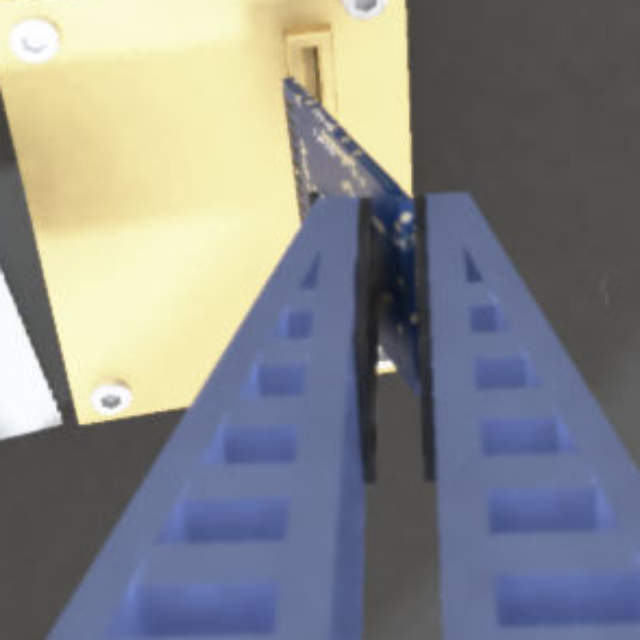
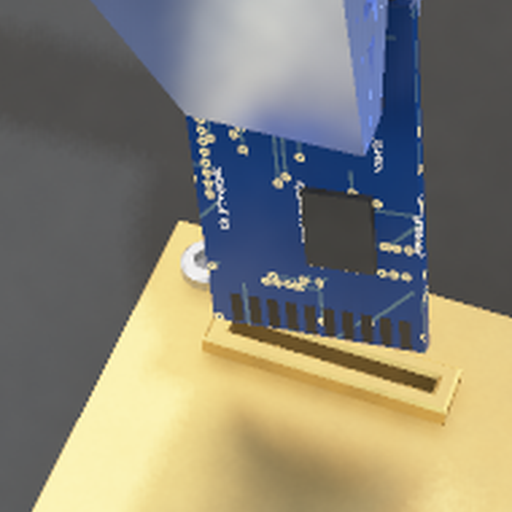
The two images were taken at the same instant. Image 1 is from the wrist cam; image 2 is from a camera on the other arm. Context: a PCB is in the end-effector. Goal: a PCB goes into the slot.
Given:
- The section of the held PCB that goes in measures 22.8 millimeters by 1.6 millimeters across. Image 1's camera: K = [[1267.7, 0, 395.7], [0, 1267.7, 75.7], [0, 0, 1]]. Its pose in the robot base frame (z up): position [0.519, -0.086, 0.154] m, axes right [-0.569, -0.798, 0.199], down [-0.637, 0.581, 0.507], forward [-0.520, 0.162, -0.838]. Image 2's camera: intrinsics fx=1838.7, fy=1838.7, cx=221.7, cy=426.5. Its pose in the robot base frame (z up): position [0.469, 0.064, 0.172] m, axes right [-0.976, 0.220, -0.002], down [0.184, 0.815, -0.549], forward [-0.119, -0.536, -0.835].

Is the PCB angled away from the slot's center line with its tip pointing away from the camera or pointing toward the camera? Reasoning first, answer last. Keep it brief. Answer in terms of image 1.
Tip at (297, 159)
30 mm back along its center line: (382, 261)
If it were straight, that would be at (334, 315)
The difference has a component of 32.9 px toward the camera
At about 7.02 px/mm, that's 32.9 / 7.02 = 4.7 mm
Its rear end leans asin(4.7 / 30) = 9° that way, so its tip points away from the camera
So: away
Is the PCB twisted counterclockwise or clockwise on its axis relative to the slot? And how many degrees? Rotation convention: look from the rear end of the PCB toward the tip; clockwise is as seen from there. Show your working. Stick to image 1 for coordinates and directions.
Across its tip, its midline runs from (291, 161) to (303, 158)
Matched to the slot, that would run from (291, 161) to (303, 158)
So it's rolled about 0°
So: 0°
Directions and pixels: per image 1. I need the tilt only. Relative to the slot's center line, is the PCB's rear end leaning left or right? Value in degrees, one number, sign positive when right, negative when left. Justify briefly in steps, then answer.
Tip at (297, 159)
30 mm back along its center line: (382, 261)
If it were straight, that would be at (334, 315)
The difference has a component of 59.7 px right
At about 9.29 px/mm, that's 59.7 / 9.29 = 6.4 mm
Its rear end leans asin(6.4 / 30) = 12° that way, so its tip points left
So: 12
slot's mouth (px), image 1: (316, 123)
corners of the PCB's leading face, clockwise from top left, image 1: (280, 78), (292, 76), (313, 236), (301, 239)
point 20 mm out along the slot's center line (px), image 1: (341, 212)
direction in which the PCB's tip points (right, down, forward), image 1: [-0.37, -0.31, 0.88]
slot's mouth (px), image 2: (331, 352)
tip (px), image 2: (320, 332)
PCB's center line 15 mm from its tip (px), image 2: (309, 213)
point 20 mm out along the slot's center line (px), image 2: (341, 233)
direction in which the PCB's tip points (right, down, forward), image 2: [0.11, 0.73, 0.67]
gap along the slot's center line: 8.3 mm
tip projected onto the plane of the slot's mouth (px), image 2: (317, 378)
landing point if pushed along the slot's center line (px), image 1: (288, 125)
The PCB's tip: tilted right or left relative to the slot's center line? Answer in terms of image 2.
right
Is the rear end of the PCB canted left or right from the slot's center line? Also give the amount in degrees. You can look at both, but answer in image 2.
7° left
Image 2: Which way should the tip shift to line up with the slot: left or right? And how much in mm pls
1.3 mm right
